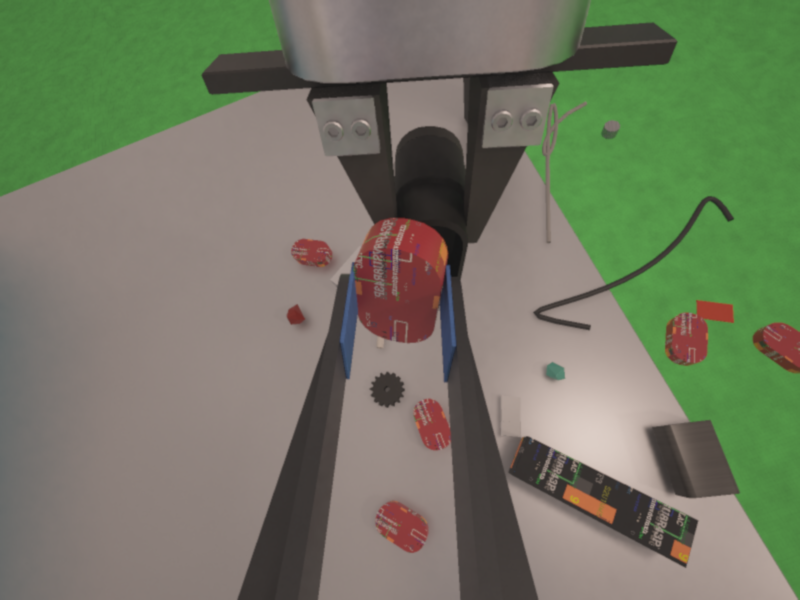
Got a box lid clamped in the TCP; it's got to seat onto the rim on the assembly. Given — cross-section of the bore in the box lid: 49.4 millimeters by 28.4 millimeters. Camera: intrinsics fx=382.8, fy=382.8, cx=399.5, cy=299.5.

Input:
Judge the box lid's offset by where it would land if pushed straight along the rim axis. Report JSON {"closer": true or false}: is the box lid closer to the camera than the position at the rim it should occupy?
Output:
{"closer": true}
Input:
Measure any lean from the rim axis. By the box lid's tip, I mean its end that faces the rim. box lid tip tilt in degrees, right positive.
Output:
11
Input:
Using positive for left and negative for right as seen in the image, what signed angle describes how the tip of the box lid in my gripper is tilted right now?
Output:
-11°
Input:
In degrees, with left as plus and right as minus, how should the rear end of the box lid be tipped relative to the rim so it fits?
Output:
-11°
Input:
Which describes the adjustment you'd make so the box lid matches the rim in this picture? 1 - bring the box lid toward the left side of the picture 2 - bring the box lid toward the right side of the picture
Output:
2
